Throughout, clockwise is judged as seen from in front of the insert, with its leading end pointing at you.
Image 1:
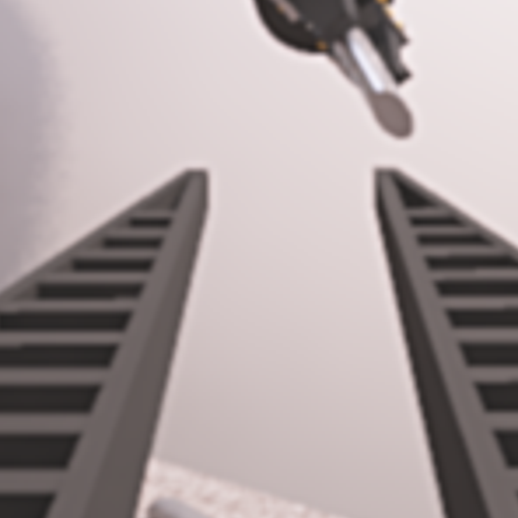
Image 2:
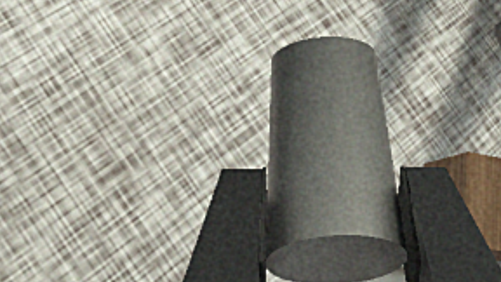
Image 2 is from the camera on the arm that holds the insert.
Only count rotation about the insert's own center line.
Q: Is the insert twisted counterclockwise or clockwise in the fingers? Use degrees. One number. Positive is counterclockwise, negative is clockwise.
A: -5
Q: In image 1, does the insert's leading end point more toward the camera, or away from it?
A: Toward
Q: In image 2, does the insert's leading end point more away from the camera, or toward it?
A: Away
